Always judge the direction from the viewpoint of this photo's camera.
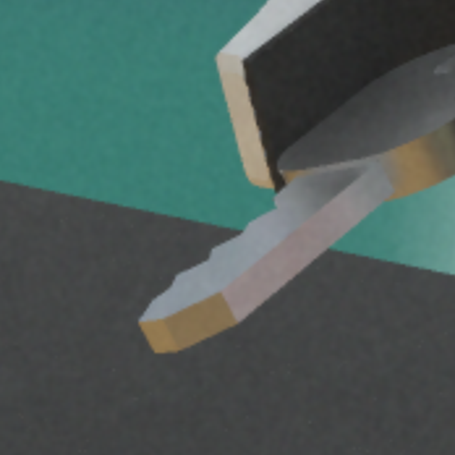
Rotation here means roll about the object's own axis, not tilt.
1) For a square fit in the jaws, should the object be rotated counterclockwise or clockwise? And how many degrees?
19° clockwise
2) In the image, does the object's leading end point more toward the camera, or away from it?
Toward
